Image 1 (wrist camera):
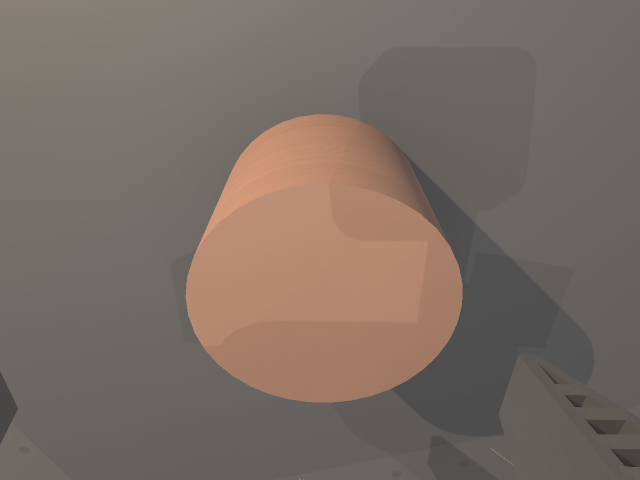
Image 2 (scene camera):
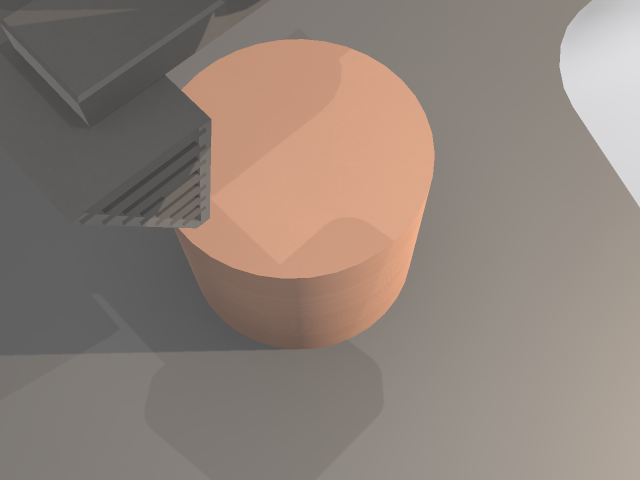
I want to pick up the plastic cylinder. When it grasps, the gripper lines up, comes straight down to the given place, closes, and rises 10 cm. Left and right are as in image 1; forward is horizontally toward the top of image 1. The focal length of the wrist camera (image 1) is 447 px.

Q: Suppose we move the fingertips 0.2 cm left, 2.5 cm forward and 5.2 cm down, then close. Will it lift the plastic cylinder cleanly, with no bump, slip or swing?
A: No.

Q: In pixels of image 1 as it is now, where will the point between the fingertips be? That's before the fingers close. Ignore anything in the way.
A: (267, 156)

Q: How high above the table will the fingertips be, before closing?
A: 3.3 cm
